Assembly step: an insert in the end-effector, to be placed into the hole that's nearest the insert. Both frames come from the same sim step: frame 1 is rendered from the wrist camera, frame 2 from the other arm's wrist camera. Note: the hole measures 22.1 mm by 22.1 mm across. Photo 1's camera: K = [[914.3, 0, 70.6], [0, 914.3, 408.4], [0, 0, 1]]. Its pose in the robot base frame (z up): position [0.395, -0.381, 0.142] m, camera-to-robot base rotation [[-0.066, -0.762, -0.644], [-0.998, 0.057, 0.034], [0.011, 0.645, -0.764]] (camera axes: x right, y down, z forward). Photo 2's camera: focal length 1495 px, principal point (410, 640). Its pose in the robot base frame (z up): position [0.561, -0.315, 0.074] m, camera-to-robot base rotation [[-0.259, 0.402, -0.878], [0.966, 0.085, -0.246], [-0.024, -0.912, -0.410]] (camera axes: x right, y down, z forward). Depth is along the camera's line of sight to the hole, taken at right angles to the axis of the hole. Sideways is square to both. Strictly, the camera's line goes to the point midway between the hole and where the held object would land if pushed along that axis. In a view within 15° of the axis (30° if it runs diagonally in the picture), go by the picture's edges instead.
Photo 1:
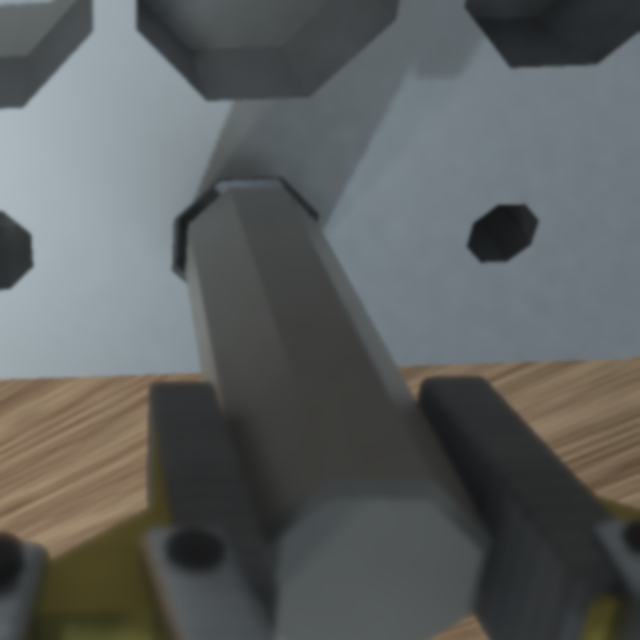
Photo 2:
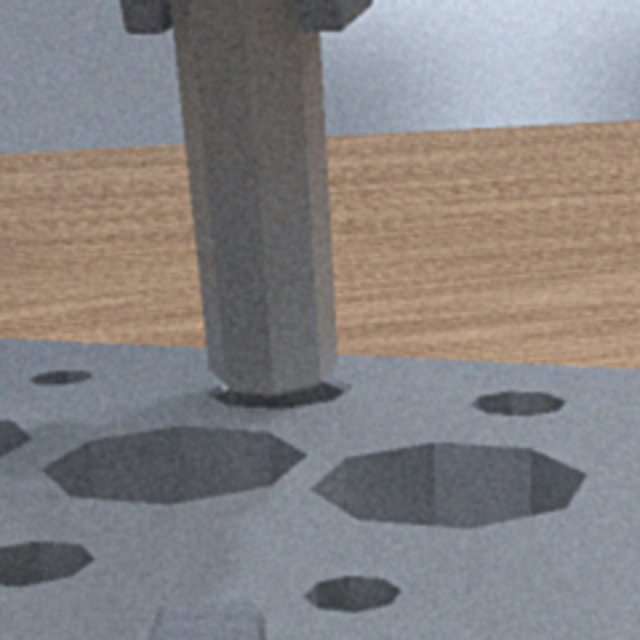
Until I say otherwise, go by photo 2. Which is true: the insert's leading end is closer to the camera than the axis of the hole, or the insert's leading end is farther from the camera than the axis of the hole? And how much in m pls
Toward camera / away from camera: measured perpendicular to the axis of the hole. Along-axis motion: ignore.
closer, 0.0009 m
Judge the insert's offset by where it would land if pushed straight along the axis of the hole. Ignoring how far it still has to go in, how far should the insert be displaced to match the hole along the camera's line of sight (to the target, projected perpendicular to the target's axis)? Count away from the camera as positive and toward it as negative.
+0.9 mm
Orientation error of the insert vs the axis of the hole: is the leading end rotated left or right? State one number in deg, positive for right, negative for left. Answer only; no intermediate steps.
1
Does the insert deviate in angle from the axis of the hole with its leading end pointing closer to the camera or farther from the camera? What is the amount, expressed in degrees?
farther, 10 degrees
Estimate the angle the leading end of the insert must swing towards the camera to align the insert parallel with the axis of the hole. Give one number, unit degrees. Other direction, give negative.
10
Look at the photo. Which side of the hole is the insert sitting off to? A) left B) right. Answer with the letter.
A
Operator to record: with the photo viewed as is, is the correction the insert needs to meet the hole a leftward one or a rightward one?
Rightward
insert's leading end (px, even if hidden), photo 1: (250, 247)
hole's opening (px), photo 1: (243, 243)
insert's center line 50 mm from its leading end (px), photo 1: (301, 398)
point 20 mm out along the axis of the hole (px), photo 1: (264, 309)
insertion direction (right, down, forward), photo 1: [-0.01, -0.64, 0.76]
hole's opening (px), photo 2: (279, 390)
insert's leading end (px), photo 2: (274, 372)
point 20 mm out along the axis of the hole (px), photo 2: (272, 276)
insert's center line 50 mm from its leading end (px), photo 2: (250, 79)
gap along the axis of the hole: 0.0035 m
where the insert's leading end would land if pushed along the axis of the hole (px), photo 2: (275, 391)
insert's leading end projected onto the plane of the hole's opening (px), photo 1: (246, 237)
